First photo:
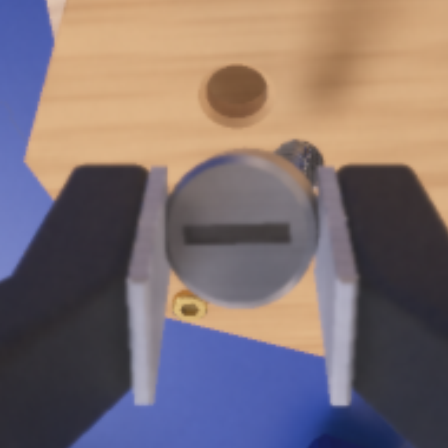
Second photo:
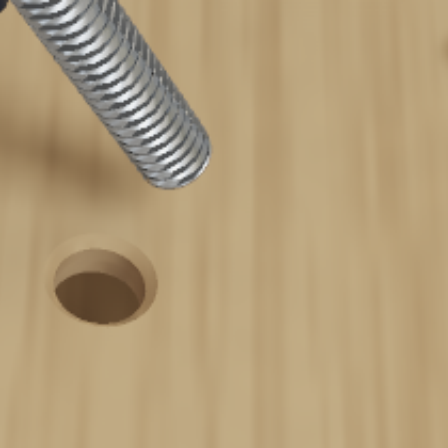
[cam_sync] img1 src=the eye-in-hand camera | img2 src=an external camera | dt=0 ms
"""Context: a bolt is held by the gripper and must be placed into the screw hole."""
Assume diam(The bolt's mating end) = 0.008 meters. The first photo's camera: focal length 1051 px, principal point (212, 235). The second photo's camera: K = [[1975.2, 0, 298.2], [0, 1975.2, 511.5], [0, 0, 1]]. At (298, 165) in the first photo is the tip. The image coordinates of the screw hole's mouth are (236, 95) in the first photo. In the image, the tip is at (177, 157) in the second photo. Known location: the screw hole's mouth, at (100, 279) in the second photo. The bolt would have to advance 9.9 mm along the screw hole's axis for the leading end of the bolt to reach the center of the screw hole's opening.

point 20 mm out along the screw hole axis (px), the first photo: (236, 174)
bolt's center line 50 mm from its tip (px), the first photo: (245, 224)
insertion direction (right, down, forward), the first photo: [0.02, -0.64, 0.77]
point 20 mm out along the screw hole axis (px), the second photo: (123, 153)
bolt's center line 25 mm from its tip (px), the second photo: (75, 15)
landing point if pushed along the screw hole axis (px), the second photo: (163, 218)
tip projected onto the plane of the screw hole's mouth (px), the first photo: (296, 127)
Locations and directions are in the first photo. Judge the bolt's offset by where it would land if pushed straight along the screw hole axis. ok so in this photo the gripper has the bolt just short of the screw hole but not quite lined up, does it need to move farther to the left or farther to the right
farther to the left
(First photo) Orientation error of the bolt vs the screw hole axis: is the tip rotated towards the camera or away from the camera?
away
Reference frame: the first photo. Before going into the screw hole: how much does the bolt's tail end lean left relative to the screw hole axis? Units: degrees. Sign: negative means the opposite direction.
+8
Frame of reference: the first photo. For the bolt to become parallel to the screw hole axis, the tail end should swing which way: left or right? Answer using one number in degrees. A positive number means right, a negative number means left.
+8
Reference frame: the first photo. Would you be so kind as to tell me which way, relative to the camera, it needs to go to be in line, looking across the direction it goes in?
Toward the camera
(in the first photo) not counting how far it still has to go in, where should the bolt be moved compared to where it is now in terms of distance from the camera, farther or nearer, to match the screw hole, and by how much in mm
nearer, 6.1 mm
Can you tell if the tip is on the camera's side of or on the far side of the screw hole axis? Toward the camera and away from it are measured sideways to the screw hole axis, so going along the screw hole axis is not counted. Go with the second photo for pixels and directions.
far side
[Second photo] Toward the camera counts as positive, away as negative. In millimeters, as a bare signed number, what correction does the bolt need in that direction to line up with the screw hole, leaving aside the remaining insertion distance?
9.5
